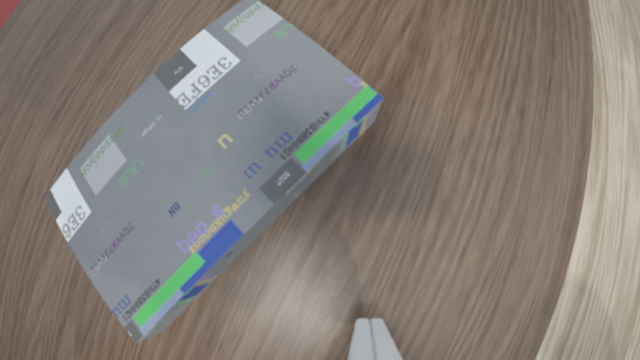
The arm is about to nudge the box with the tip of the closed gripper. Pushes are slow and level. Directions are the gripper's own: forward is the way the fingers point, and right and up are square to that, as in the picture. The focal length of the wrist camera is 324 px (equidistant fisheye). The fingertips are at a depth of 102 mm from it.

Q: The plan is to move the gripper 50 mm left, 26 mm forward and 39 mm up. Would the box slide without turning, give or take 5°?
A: Yes

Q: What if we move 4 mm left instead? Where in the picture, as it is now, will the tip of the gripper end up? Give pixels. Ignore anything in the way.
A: (354, 331)
